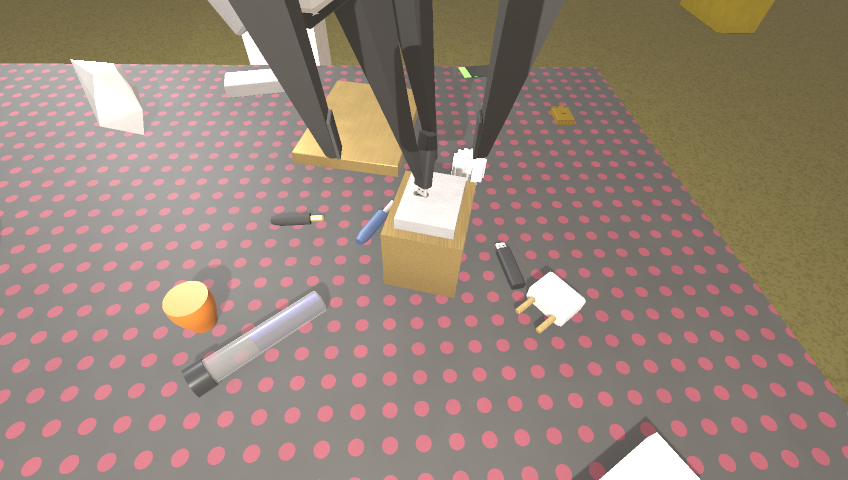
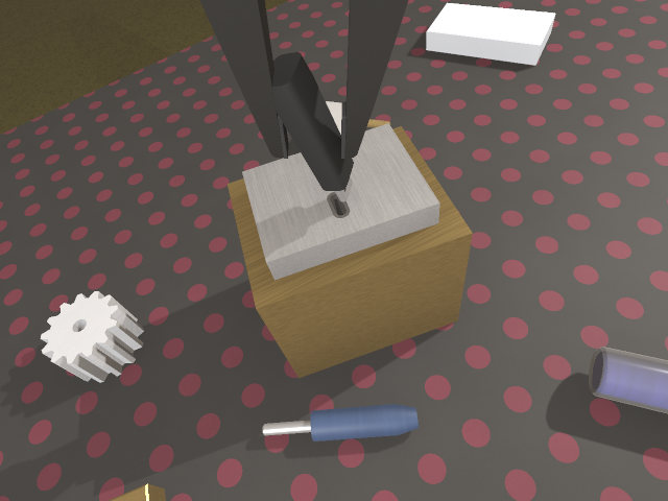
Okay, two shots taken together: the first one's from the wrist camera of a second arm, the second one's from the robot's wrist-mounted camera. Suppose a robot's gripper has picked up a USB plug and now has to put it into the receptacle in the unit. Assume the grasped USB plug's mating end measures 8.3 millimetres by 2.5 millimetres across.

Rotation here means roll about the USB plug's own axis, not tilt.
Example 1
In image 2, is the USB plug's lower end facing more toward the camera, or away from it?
away
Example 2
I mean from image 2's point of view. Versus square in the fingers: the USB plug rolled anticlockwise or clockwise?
clockwise
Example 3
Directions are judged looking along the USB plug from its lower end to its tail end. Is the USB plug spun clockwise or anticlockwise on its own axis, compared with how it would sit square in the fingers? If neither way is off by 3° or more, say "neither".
anticlockwise
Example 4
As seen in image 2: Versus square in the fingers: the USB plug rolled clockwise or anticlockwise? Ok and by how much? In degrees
16.3° clockwise
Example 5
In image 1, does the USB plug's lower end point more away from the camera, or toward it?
away
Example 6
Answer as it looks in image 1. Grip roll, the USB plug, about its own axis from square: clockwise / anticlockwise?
clockwise
